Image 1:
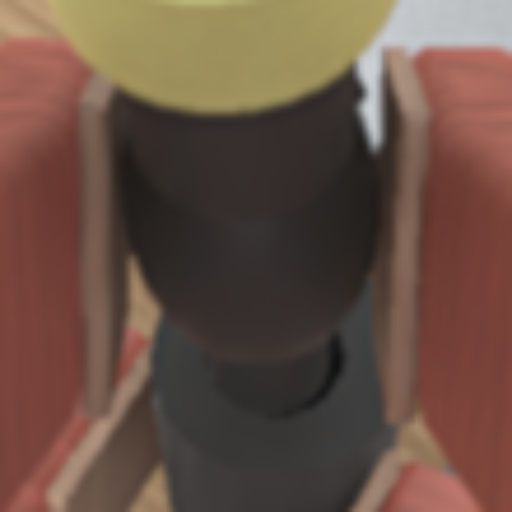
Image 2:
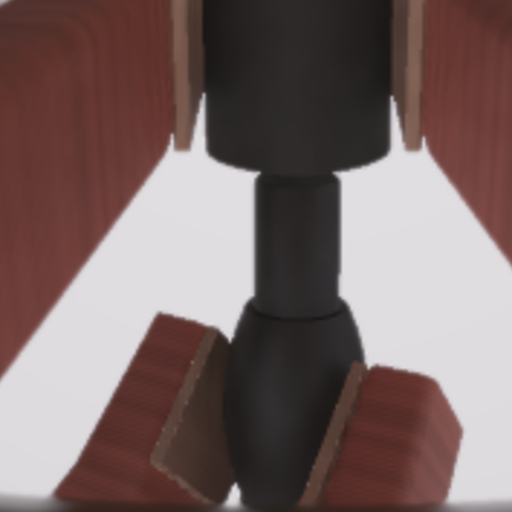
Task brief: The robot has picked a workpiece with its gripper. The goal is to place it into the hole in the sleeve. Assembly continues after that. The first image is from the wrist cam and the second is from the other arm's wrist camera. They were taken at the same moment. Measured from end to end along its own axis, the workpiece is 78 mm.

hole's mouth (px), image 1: (279, 356)
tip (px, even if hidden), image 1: (269, 358)
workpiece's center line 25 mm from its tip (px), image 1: (256, 244)
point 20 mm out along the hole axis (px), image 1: (279, 249)
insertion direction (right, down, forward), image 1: [0.01, 0.58, 0.81]
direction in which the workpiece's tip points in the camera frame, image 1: [0.05, 0.50, 0.86]
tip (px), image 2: (297, 177)
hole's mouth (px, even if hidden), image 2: (298, 147)
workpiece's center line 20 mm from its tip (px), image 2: (296, 326)
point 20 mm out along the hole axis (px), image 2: (299, 290)
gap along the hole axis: 3.4 mm
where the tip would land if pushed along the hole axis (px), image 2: (297, 151)
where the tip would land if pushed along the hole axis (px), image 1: (269, 374)

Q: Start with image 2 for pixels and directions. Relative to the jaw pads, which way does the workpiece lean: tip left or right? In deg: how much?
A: left, 3.1°

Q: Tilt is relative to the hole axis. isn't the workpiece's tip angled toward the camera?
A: no

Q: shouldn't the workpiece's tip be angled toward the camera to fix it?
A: yes

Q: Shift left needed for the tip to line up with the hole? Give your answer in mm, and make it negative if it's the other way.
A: -0.1

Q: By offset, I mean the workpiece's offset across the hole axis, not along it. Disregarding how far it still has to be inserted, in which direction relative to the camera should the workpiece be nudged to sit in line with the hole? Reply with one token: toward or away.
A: away

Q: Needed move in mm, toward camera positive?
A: -2.1 mm

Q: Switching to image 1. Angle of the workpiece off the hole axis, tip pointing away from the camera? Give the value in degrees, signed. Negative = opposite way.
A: 5.6

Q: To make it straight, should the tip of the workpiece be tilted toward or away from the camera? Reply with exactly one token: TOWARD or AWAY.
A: TOWARD

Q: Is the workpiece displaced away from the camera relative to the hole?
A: No

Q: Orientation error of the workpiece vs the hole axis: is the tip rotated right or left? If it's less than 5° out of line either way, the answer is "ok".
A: ok

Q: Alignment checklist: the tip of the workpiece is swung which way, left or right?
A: right
